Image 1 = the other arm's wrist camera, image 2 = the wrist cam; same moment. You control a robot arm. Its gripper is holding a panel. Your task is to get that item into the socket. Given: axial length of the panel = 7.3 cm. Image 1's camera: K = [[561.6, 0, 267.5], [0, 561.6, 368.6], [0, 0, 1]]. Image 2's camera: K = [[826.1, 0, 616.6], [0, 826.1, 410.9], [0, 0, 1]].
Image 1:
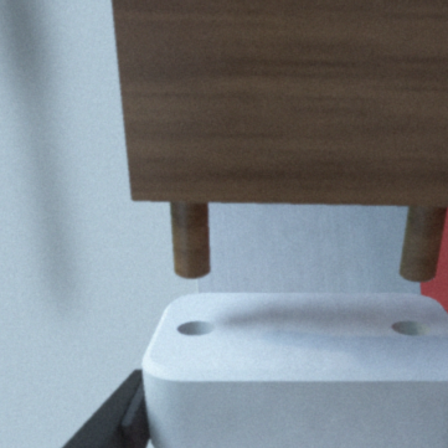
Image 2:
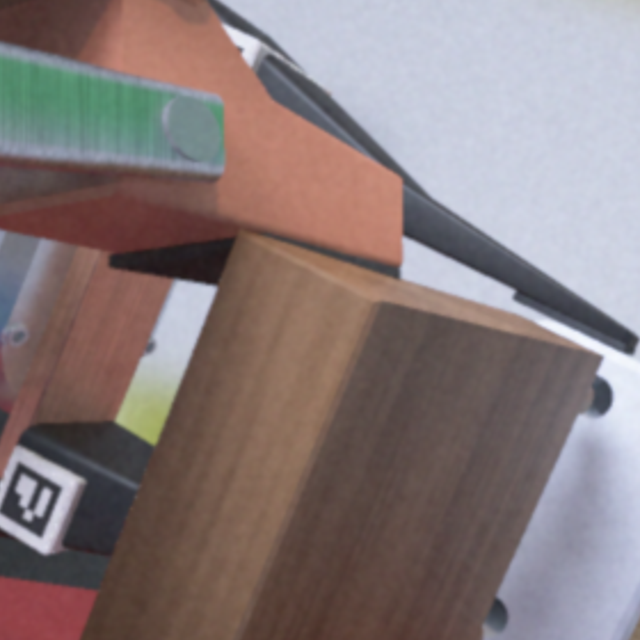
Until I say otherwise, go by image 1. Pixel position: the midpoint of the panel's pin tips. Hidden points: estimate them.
[304, 275]

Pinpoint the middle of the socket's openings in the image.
[303, 328]

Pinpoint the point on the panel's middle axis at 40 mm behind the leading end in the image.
[318, 43]

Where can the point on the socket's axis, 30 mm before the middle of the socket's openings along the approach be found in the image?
[308, 177]

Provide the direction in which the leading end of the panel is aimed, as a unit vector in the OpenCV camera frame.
[-0.02, 0.87, 0.50]

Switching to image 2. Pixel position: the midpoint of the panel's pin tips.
[518, 515]

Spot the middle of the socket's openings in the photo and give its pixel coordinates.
[539, 507]

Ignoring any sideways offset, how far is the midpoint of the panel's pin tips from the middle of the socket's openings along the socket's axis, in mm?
11.3 mm

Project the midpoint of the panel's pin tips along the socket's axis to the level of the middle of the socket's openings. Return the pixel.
[540, 508]

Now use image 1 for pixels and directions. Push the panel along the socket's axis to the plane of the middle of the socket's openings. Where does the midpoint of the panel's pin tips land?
[303, 327]

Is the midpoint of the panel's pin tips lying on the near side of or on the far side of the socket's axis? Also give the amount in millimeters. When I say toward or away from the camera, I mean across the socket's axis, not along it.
Far side, 0.2 mm

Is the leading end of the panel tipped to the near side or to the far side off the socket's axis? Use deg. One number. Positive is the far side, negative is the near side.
3

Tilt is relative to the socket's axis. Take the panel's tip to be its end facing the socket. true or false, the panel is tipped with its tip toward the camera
false

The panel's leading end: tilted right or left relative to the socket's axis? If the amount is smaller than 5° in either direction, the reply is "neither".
neither

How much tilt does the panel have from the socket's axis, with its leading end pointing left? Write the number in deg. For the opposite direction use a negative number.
1

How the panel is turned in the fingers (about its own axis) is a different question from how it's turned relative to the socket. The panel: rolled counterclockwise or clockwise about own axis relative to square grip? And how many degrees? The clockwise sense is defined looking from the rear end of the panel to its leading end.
Clockwise, 27°
